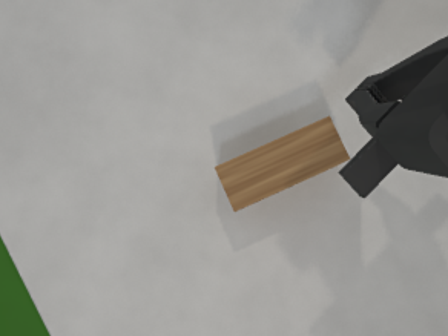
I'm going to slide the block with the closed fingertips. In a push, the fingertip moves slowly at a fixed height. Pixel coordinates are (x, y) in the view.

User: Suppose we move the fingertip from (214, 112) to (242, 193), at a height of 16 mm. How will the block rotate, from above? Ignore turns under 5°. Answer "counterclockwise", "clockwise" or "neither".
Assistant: counterclockwise
